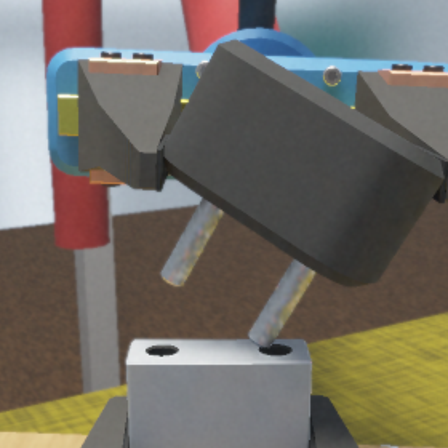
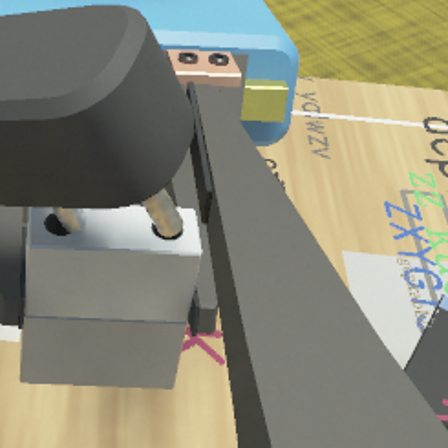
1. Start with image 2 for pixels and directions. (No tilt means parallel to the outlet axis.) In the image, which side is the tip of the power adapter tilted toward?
Right
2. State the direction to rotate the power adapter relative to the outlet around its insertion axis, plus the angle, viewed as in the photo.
counterclockwise, 25.6°
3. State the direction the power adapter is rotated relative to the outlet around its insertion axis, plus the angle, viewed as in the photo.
clockwise, 25.6°
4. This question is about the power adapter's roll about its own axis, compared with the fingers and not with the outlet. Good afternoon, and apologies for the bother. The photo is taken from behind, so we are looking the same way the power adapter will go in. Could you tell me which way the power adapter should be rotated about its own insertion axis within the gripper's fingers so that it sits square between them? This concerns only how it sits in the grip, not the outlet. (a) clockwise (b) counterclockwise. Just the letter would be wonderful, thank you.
b
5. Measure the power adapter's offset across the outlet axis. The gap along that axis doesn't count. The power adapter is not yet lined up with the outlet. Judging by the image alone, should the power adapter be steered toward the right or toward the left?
Toward the left
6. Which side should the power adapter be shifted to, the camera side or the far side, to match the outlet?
The far side, 4.7 mm.
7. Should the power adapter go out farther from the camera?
Yes
